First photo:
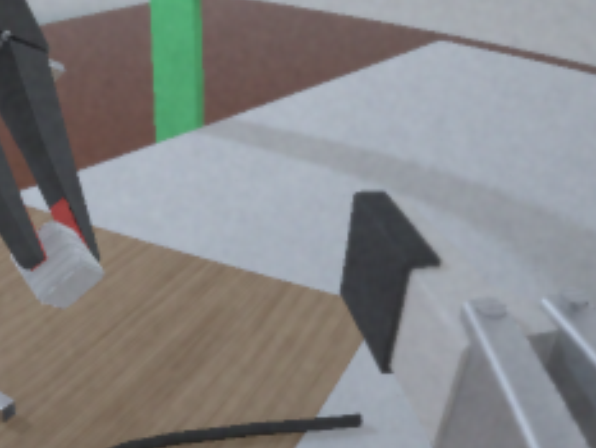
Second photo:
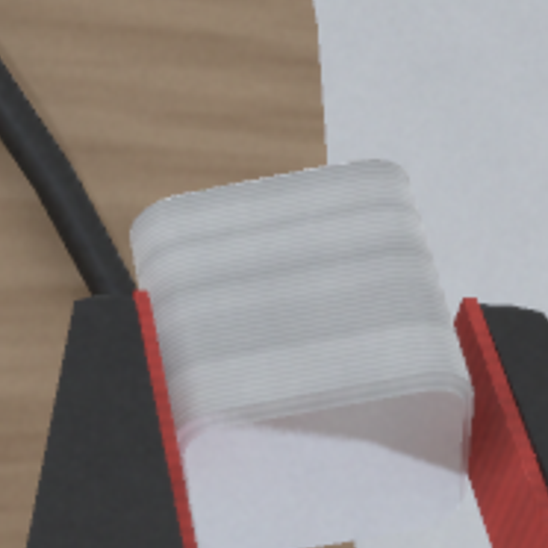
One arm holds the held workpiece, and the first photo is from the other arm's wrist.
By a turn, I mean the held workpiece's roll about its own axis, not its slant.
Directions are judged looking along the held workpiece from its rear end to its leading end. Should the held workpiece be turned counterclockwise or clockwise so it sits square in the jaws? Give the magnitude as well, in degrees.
clockwise, 16 degrees
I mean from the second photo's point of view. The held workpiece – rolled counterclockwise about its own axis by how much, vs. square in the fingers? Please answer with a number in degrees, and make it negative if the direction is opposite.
16
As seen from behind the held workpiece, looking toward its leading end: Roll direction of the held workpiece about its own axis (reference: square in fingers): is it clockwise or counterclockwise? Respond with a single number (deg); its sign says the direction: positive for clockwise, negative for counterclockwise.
-16
